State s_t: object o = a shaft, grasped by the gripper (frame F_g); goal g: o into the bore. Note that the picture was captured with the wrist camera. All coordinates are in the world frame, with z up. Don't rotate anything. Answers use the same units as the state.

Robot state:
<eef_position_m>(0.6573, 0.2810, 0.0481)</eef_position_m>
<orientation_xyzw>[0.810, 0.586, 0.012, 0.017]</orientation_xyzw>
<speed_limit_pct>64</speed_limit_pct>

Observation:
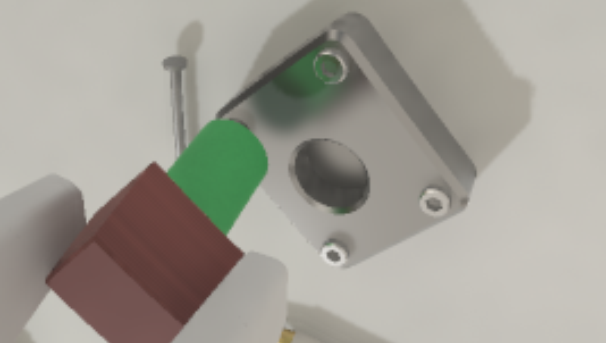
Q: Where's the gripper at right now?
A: (0.6573, 0.2810, 0.0481)

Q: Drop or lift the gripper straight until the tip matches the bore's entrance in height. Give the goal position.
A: (0.6573, 0.2810, 0.0378)

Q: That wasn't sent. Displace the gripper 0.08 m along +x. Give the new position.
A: (0.7373, 0.2810, 0.0481)
